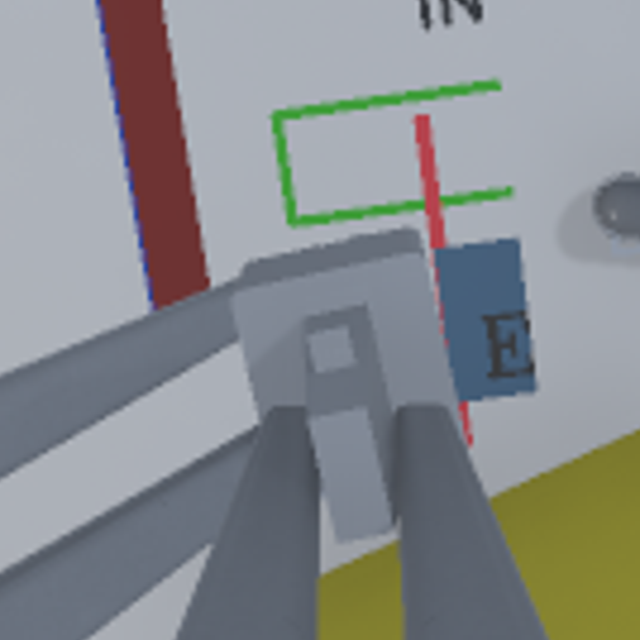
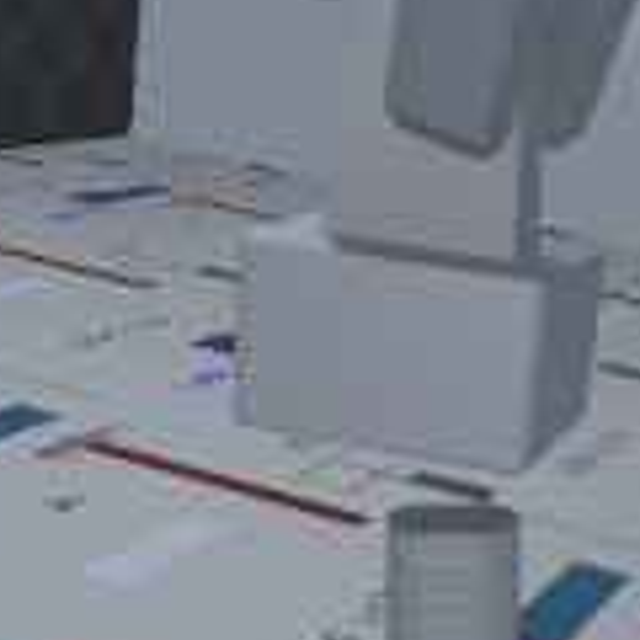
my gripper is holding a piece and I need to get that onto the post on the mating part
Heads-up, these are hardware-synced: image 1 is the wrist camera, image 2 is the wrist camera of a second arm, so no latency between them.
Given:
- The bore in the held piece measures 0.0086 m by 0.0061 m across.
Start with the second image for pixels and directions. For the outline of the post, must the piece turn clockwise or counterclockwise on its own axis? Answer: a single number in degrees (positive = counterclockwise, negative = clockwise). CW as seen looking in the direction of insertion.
18
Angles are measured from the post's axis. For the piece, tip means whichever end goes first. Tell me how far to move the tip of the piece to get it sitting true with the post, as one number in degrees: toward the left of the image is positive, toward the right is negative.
-5°
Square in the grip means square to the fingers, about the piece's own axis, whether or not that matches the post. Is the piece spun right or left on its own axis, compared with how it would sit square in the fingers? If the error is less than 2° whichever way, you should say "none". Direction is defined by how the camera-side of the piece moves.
right
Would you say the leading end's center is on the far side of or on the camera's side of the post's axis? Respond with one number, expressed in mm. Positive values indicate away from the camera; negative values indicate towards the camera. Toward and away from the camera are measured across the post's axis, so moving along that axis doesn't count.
3.1
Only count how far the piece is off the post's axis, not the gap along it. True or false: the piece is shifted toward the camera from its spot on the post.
False
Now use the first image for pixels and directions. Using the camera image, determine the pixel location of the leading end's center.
[351, 344]
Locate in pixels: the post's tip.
[338, 371]
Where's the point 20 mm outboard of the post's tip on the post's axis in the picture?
[322, 424]
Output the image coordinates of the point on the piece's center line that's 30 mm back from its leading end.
[351, 461]
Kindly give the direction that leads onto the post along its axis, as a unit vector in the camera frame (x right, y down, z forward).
[0.06, -0.09, 0.99]
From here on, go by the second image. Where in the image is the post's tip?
[452, 518]
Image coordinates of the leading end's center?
[415, 419]
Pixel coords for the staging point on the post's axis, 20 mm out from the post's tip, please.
[452, 190]
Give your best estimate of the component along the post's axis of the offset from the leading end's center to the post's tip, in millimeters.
5.5 mm
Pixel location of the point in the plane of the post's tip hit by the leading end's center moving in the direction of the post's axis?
[416, 502]
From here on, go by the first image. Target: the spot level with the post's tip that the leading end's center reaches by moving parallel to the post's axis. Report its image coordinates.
[354, 332]
